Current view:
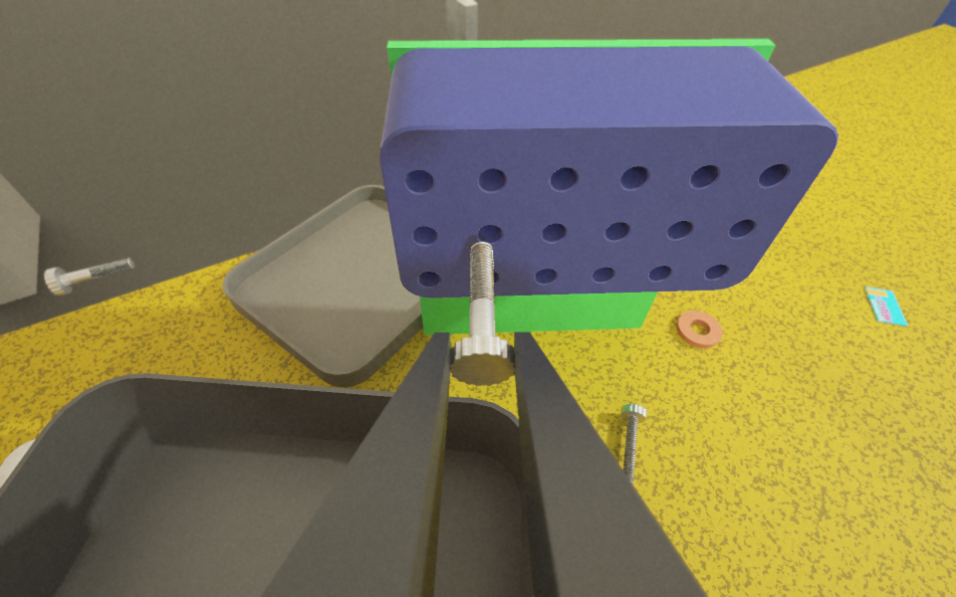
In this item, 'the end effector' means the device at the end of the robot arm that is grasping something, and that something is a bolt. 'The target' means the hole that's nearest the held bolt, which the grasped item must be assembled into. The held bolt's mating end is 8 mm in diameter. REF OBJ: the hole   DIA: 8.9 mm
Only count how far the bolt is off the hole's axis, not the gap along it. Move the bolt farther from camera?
Yes
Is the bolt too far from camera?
No
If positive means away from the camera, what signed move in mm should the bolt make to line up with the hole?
+2.2 mm
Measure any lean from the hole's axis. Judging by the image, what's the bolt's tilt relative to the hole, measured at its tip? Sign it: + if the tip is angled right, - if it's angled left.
3°
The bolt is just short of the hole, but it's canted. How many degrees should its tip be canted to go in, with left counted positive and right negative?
+3°
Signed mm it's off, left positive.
3.3 mm
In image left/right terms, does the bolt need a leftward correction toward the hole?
No
